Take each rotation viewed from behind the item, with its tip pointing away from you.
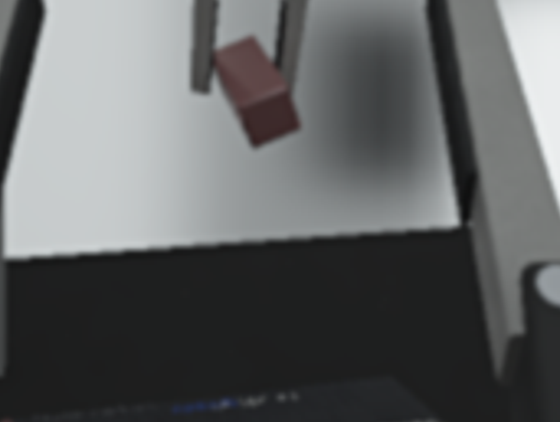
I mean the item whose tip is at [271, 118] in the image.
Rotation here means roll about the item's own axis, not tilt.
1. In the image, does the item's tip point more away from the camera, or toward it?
Toward

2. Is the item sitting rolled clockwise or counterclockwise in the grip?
Clockwise
